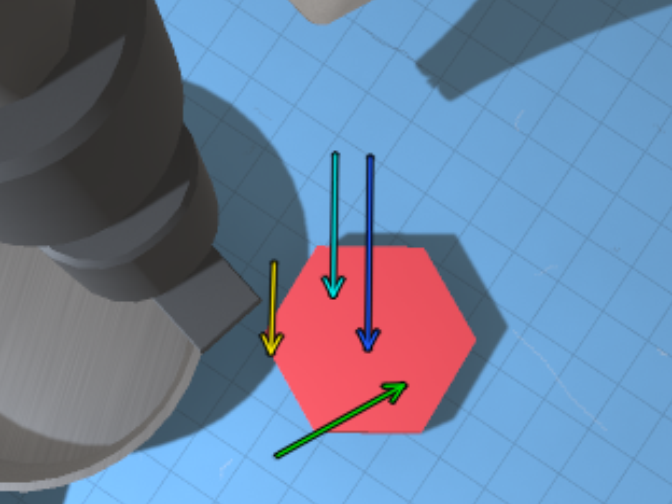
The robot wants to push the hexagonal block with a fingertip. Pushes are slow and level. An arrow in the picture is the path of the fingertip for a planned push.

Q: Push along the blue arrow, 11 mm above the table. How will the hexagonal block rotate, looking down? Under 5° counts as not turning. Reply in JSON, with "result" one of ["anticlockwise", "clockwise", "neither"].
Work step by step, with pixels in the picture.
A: The push goes from (370, 157) to (367, 348).
In the picture, it goes mostly down.
The center of mass is at (368, 340).
The push's line passes through the center of mass.
Pushing down, through the center of mass, slides it with almost no turn.
Answer: {"result": "neither"}
